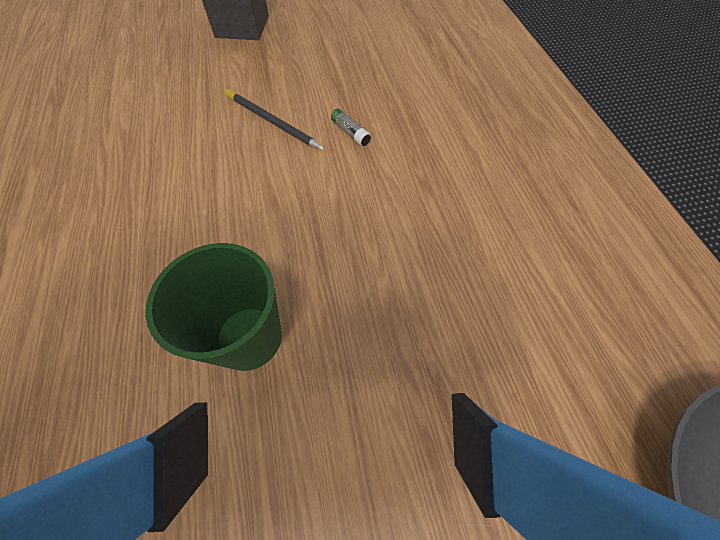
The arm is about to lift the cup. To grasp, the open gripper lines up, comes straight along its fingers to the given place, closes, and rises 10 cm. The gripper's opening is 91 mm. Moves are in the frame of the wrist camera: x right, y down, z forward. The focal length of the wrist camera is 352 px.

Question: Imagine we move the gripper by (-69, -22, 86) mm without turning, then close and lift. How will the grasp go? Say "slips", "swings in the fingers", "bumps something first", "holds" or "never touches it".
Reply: holds

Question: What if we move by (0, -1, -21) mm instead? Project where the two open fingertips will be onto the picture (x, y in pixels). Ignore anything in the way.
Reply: (179, 467) and (469, 456)

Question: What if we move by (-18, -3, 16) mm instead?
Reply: (181, 413) and (400, 405)

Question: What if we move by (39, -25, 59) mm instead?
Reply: (328, 340) and (496, 334)

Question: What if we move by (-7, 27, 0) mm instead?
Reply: (190, 512) and (434, 502)

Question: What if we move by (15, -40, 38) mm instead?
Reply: (274, 317) and (462, 311)
